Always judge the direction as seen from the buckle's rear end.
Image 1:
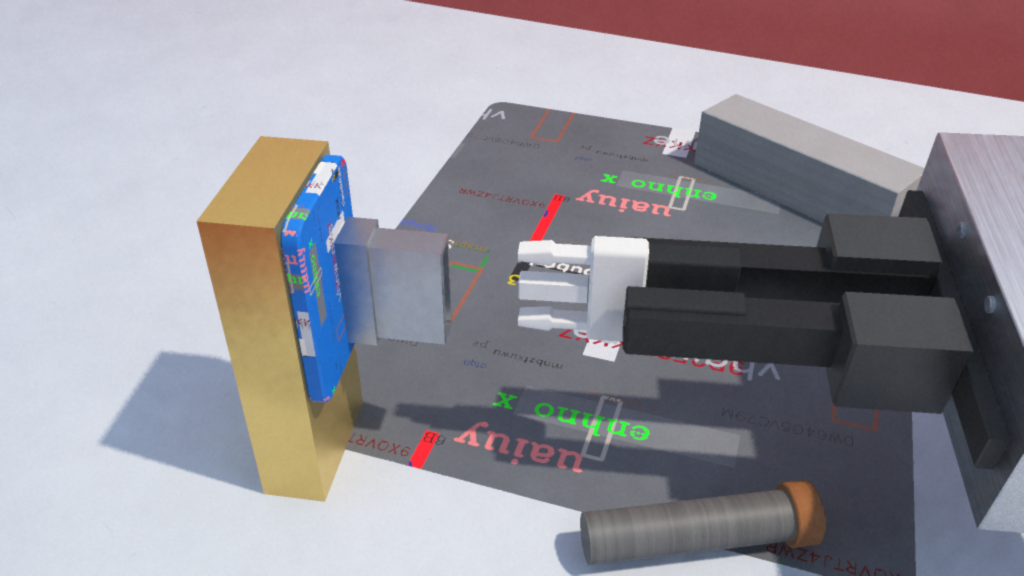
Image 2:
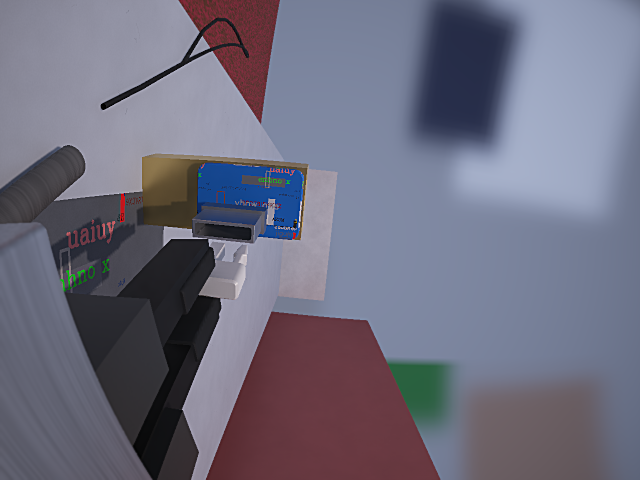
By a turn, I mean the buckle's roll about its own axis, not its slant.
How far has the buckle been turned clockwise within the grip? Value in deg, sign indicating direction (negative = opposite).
6.8
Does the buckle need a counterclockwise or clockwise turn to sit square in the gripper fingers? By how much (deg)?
counterclockwise, 6.8°
